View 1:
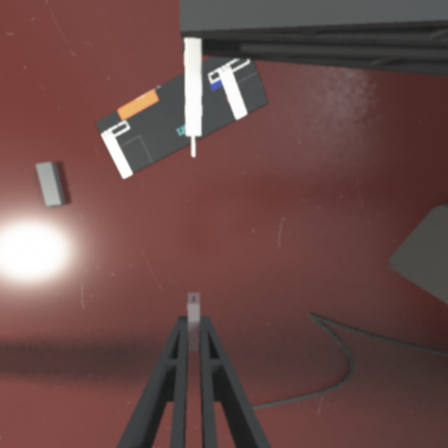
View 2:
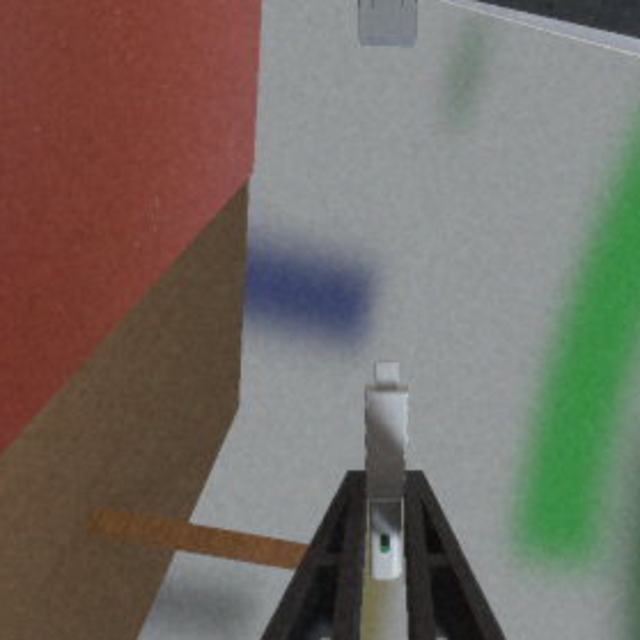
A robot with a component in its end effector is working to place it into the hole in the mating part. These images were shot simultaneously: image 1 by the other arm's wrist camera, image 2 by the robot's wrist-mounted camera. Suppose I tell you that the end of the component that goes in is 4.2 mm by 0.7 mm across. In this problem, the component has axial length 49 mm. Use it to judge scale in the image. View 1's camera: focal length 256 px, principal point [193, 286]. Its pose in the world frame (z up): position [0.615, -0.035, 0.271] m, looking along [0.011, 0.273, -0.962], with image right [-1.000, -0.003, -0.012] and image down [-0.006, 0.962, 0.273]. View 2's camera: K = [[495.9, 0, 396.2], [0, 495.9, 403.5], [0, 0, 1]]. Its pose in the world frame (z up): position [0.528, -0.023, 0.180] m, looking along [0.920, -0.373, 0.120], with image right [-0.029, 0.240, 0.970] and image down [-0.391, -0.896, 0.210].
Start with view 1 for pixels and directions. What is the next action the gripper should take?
It's lined up and straight, so push it straight in.
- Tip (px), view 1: [193, 156]
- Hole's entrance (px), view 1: [193, 298]
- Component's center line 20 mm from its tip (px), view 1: [193, 69]
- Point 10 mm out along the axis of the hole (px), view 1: [193, 275]
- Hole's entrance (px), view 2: [387, 41]
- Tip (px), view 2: [386, 362]
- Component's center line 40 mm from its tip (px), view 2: [384, 536]
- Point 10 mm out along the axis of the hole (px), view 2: [387, 119]
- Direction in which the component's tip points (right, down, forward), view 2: [0.02, -0.92, -0.39]
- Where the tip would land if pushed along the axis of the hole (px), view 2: [387, 42]
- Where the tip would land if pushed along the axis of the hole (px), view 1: [193, 298]
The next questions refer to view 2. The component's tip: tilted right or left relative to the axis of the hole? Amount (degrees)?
0°
